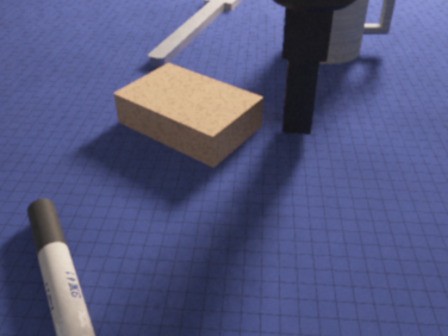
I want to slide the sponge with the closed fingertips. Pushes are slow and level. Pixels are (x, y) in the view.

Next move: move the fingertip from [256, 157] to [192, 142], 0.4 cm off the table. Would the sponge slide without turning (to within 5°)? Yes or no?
No
